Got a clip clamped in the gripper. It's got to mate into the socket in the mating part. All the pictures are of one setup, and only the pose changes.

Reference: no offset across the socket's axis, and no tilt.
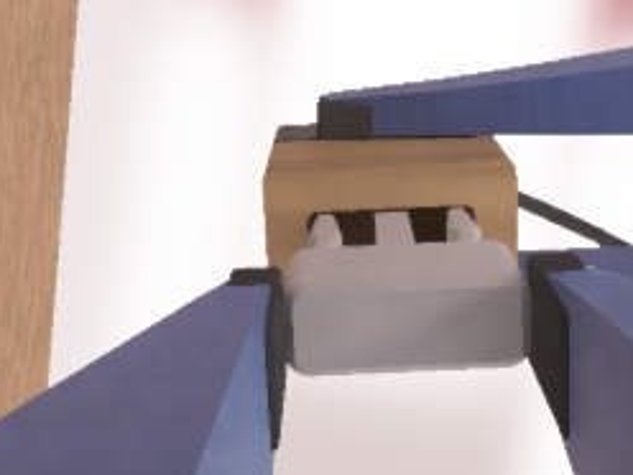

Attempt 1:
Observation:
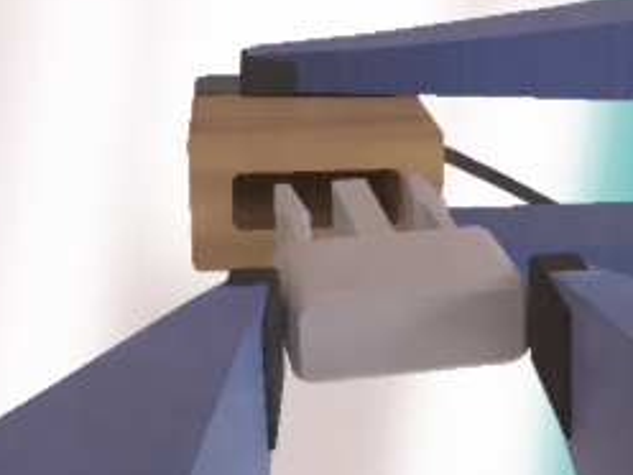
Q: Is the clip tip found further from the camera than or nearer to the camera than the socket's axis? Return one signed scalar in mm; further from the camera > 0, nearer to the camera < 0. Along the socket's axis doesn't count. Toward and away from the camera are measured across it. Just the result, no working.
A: 1
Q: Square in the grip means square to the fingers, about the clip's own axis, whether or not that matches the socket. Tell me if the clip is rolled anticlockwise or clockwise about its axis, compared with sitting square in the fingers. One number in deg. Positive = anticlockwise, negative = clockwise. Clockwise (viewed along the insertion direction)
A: -1
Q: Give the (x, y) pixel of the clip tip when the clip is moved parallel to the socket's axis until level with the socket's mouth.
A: (347, 202)

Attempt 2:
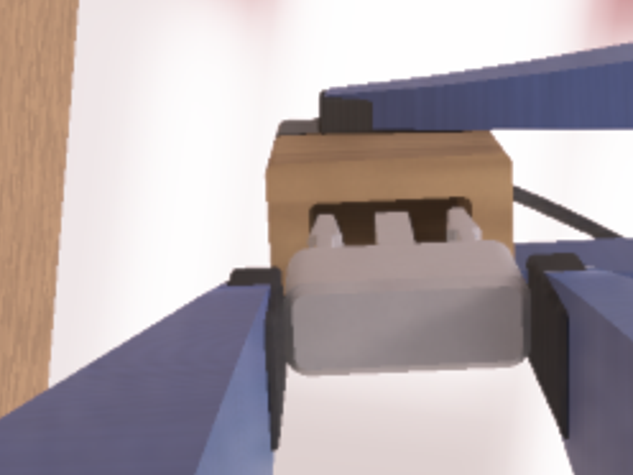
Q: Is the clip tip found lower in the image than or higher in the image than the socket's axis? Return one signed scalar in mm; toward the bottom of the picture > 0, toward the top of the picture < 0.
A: 0
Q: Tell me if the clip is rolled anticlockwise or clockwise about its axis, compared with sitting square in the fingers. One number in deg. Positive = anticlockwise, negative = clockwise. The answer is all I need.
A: 0
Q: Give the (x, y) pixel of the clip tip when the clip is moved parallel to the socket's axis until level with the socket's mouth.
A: (390, 228)

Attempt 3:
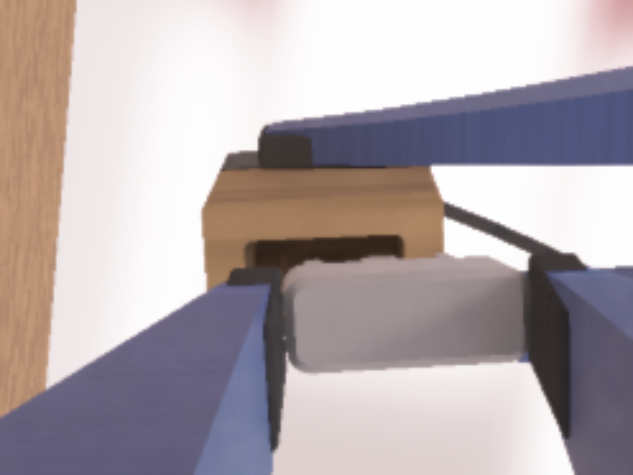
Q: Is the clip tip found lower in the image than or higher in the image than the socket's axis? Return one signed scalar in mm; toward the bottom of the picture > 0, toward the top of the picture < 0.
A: 0
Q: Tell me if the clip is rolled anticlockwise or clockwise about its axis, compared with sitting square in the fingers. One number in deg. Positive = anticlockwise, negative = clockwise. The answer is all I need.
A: 0
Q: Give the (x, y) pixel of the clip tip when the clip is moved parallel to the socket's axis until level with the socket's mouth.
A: (376, 267)
